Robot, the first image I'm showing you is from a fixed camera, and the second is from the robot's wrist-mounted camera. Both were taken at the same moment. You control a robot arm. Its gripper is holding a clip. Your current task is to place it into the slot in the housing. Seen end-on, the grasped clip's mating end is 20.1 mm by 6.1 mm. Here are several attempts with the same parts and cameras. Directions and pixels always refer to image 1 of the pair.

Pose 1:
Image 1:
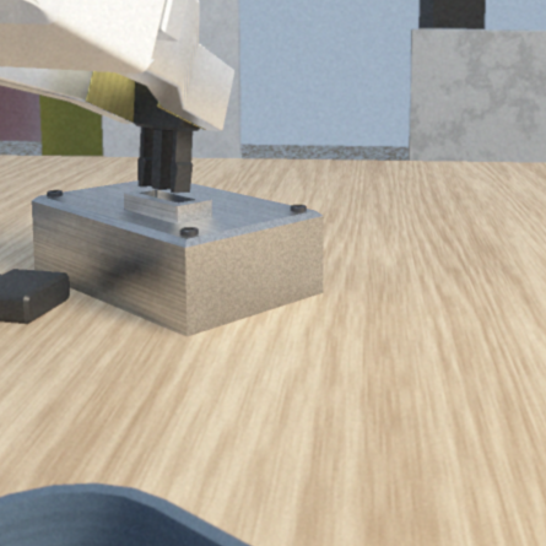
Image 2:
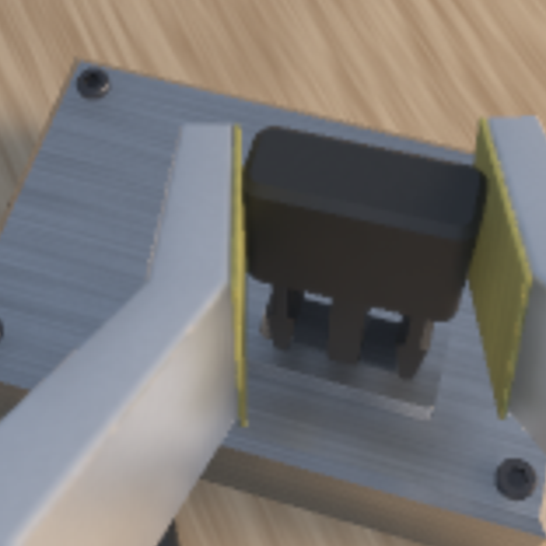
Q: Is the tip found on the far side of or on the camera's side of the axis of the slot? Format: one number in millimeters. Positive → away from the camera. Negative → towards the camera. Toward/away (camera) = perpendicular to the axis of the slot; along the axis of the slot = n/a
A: -2.3
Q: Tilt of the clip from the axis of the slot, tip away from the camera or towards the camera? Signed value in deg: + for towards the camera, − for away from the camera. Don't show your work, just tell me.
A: 5
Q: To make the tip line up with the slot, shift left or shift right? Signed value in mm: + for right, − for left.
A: 1.0
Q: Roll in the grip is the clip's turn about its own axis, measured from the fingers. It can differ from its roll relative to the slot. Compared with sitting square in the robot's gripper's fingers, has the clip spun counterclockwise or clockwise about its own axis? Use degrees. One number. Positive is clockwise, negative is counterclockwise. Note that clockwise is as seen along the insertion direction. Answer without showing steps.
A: 16
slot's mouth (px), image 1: (167, 196)

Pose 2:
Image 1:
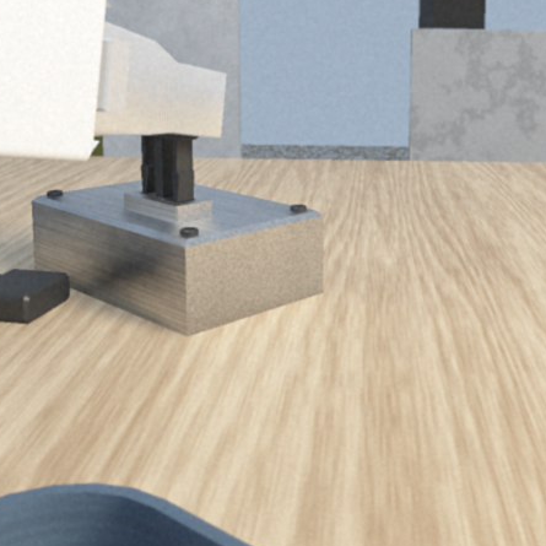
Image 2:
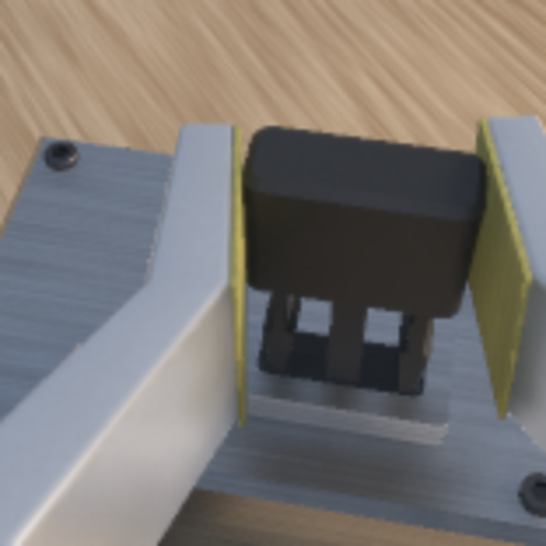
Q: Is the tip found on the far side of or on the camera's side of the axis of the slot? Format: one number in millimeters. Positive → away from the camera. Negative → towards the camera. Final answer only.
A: -0.3
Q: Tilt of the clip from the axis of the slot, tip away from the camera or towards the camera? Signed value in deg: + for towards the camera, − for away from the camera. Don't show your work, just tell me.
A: 0
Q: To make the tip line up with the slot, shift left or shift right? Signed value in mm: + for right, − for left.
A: -0.2
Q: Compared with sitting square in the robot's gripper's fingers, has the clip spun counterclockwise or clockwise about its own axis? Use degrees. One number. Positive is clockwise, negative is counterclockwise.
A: 11
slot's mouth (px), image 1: (167, 196)

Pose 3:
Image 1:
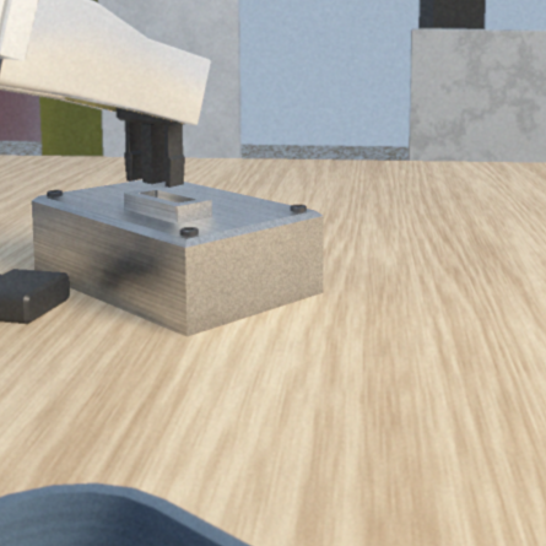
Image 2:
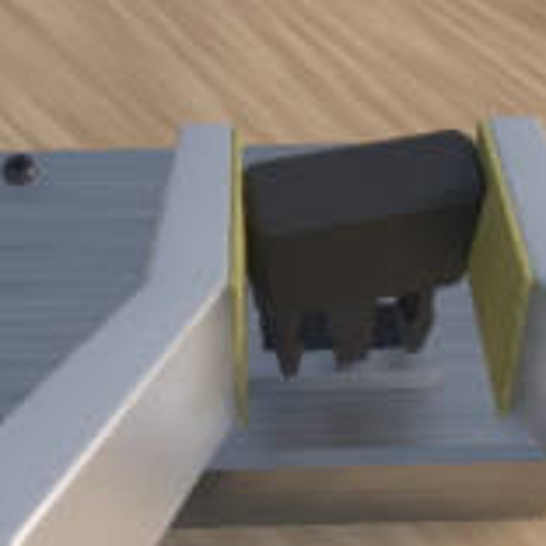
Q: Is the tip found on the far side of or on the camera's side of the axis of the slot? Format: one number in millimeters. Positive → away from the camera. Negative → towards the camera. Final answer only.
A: -3.5
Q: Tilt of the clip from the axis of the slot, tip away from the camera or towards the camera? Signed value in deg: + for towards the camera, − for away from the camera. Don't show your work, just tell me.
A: 0
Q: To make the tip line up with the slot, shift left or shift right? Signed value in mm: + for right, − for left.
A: 3.5
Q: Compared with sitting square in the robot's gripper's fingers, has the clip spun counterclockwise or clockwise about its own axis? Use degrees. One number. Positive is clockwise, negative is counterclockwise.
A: -10
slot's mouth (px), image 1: (167, 196)

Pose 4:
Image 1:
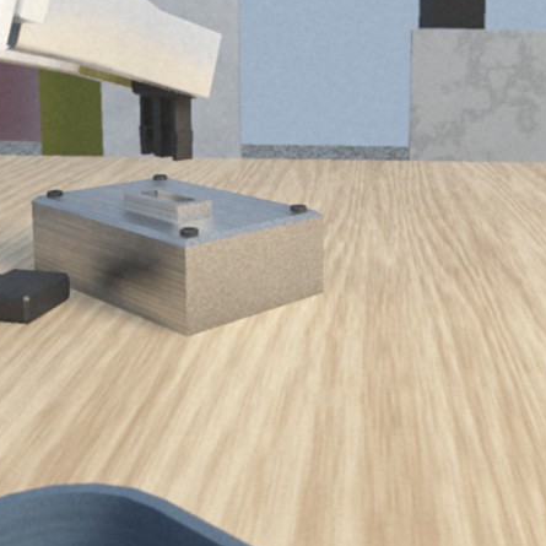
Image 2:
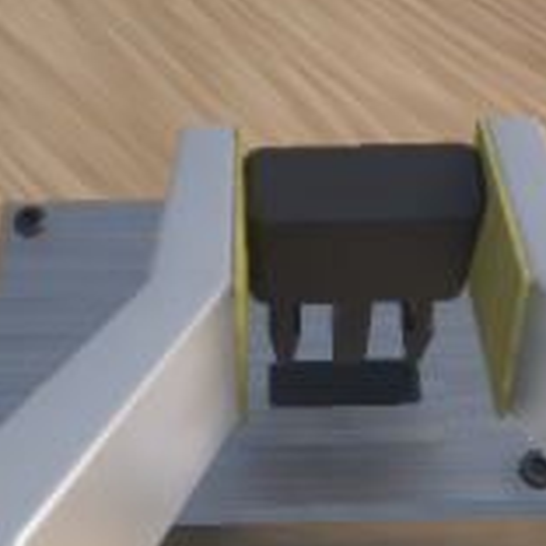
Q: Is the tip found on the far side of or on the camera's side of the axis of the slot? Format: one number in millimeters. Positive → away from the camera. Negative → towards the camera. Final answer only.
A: 0.0
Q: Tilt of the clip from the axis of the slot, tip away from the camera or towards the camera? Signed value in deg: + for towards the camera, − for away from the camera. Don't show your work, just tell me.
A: 0
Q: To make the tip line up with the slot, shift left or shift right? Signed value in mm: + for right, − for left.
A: 0.0
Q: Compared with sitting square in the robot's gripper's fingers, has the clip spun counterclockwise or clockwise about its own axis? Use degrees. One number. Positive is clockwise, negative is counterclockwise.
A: 0
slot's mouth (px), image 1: (167, 196)
